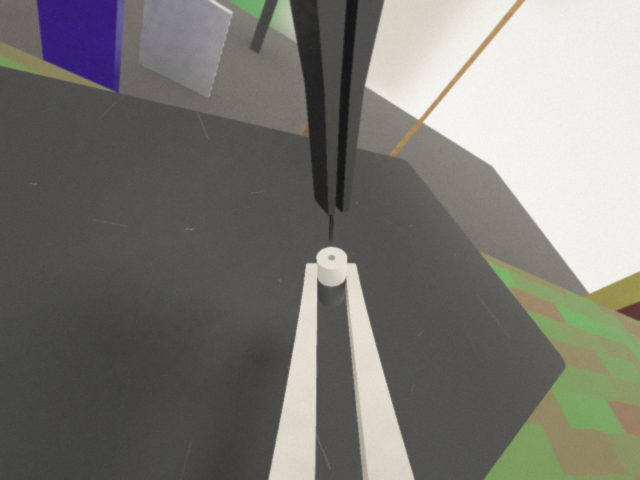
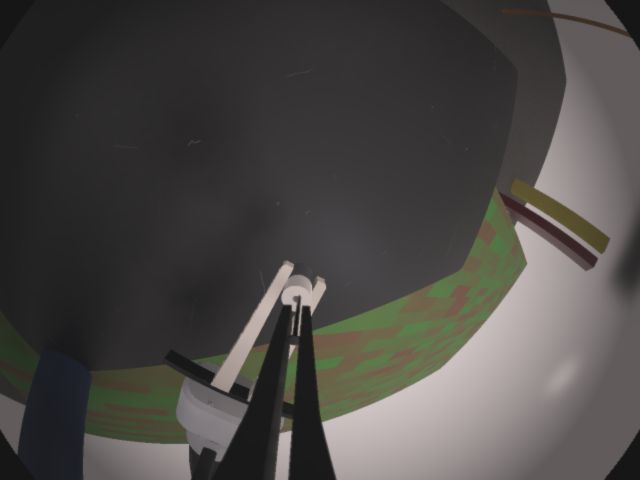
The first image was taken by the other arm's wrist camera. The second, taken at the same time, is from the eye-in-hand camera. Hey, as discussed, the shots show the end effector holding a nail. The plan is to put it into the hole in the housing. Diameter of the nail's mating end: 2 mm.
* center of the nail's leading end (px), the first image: (330, 244)
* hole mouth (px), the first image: (331, 257)
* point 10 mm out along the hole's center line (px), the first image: (332, 243)
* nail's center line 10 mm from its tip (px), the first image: (331, 229)
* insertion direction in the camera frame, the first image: [0.01, 0.74, 0.67]
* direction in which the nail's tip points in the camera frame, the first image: [0.01, 0.77, 0.64]
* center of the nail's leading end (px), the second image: (299, 294)
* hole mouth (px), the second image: (296, 299)
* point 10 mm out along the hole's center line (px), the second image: (294, 309)
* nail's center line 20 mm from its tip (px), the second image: (297, 316)
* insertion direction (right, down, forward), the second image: [-0.01, -0.27, 0.96]
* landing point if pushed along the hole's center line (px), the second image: (300, 290)
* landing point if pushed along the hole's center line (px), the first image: (330, 250)
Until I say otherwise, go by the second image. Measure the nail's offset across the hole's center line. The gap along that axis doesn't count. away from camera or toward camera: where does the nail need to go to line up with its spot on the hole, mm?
away from camera, 5.2 mm
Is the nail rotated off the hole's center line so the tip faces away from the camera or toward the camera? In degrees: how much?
2.4 deg away
